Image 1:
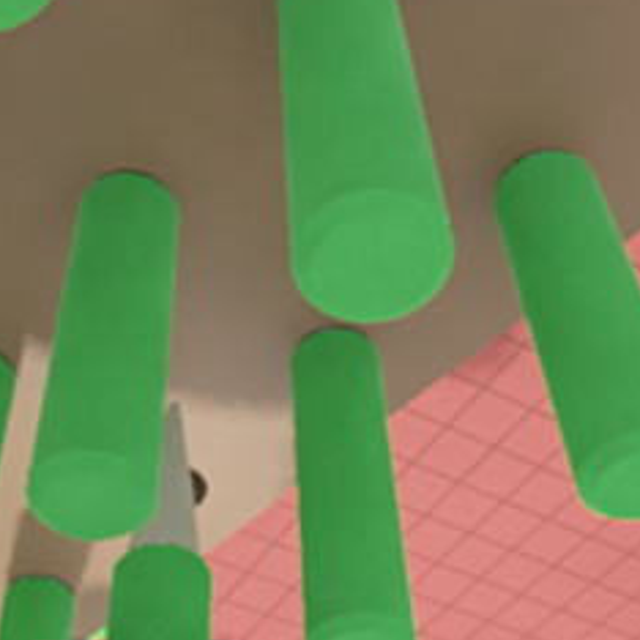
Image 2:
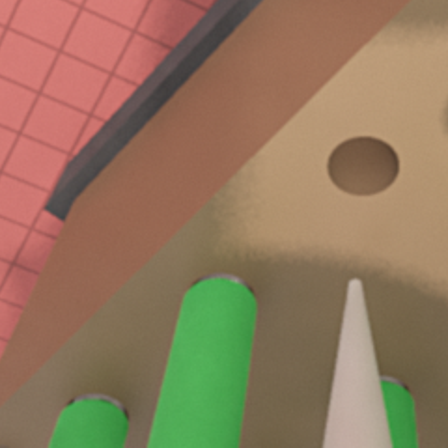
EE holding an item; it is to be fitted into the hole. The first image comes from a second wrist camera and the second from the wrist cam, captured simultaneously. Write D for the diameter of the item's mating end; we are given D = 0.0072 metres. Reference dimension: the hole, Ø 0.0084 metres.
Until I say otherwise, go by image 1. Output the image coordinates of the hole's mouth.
(171, 488)
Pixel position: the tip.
(173, 406)
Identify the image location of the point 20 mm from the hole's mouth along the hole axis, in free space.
(162, 631)
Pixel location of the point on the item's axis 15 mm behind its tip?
(166, 514)
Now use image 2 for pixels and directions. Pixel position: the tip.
(355, 284)
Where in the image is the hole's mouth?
(363, 166)
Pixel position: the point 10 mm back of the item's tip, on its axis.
(356, 361)
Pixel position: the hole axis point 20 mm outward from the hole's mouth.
(368, 315)
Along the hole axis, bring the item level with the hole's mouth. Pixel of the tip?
(354, 268)
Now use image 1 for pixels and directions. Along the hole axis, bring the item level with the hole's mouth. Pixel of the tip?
(174, 391)
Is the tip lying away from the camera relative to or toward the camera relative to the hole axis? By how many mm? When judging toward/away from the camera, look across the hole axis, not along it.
Toward, 15.1 mm
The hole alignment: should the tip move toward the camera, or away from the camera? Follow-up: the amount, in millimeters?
Away, 15.1 mm
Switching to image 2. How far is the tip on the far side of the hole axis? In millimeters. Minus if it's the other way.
15.0
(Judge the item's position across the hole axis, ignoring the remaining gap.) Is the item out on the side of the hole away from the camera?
Yes
